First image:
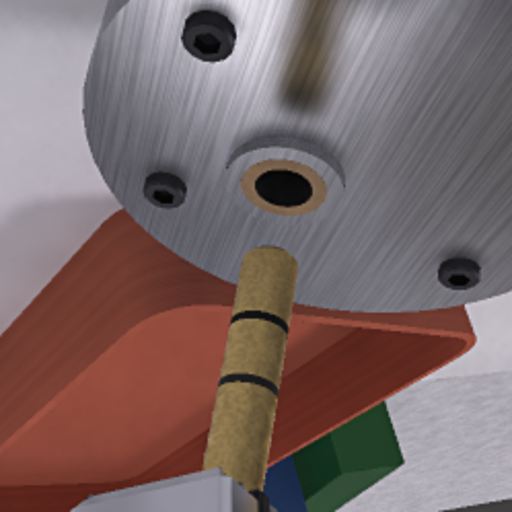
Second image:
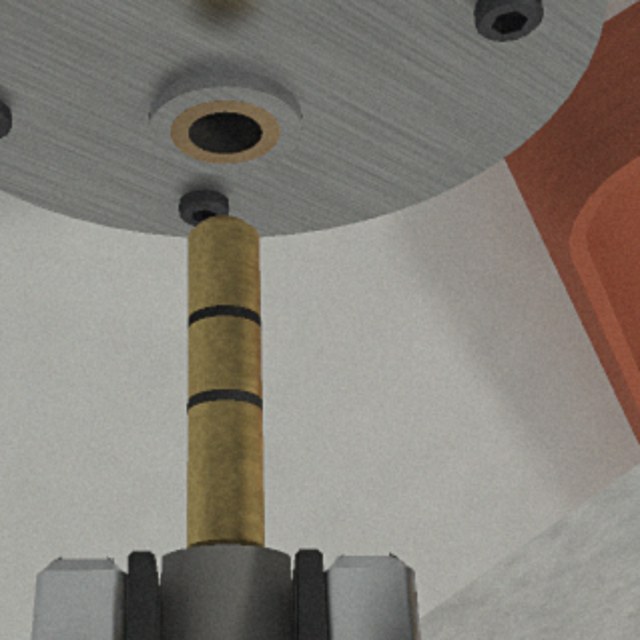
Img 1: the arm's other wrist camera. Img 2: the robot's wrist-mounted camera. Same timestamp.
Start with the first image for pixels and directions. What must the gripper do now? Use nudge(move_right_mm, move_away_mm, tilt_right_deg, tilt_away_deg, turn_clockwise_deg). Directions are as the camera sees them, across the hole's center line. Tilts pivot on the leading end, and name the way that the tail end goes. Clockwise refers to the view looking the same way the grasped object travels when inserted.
nudge(0.0, 0.2, 0, 0, 0)
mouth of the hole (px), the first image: (283,188)
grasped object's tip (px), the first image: (271,257)
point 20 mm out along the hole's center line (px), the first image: (257,336)
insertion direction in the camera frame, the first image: [0.17, -0.90, 0.41]
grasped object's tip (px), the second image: (223,228)
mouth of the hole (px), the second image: (225,133)
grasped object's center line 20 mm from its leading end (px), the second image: (225,441)
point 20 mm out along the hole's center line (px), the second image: (226,333)
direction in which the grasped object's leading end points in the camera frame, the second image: [-0.01, -0.95, 0.32]
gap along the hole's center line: 9.8 mm
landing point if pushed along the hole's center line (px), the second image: (223,132)
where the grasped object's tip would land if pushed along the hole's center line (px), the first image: (284,187)
